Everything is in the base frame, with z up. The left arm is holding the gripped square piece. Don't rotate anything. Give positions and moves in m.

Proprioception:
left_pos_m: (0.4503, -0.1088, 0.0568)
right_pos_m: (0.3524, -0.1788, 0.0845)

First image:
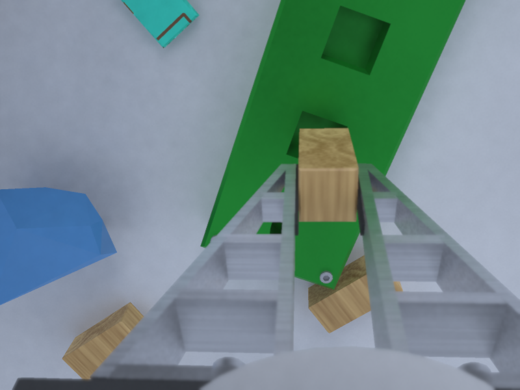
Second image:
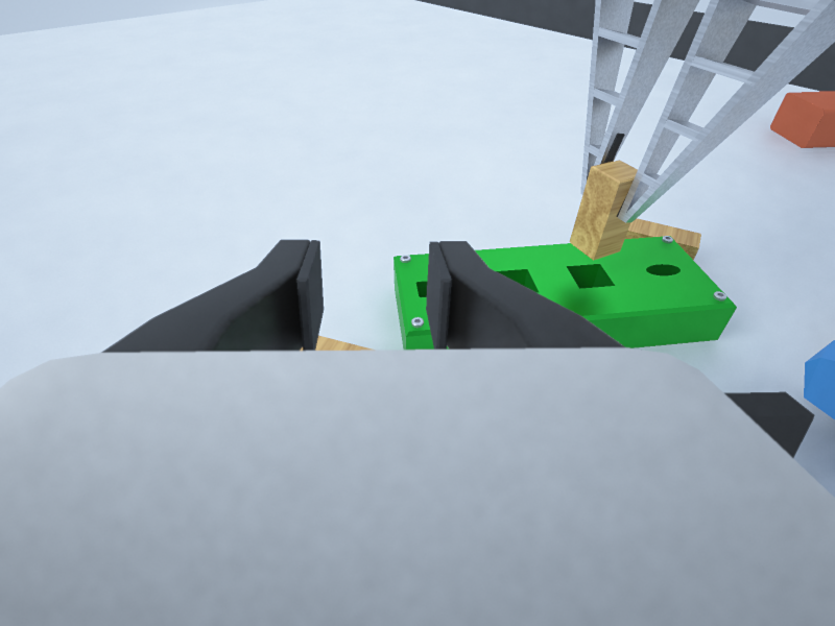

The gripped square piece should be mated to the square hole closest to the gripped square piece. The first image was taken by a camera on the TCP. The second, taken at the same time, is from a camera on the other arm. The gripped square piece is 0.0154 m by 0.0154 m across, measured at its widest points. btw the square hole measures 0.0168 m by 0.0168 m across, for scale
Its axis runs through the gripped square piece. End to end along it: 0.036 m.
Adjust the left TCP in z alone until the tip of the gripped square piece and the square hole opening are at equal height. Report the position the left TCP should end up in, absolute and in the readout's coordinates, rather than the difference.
(0.4503, -0.1088, 0.0420)
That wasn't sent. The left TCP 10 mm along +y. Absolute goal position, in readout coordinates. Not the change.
(0.4503, -0.0988, 0.0568)
